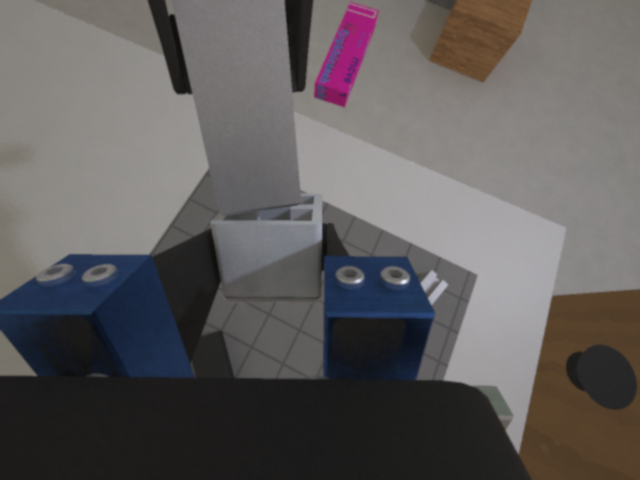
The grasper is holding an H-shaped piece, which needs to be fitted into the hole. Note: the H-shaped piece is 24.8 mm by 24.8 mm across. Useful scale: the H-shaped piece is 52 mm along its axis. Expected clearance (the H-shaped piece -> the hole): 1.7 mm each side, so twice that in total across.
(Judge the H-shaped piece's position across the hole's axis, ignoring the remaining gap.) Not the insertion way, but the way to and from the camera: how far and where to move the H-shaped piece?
2.0 mm farther from the camera
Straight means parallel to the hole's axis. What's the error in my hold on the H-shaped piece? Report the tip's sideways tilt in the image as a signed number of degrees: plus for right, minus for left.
3°
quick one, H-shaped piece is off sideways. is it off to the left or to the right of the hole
to the left
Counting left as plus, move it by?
-5.1 mm
